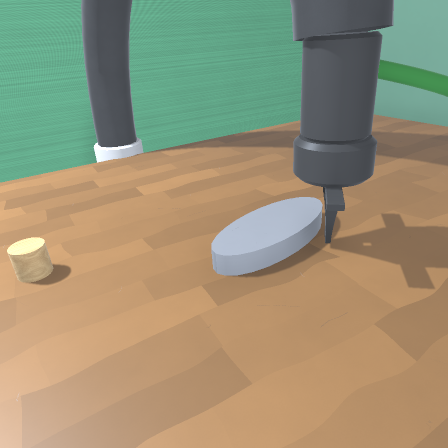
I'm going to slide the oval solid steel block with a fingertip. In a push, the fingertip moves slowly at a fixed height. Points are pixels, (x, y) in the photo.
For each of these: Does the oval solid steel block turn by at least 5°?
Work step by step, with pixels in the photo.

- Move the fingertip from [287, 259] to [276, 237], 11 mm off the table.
Center of mass: [271, 231]
Looking along the push, its line passes 1 mm right of the center of mass.
That leaves almost no lever to turn it.
Answer: No.
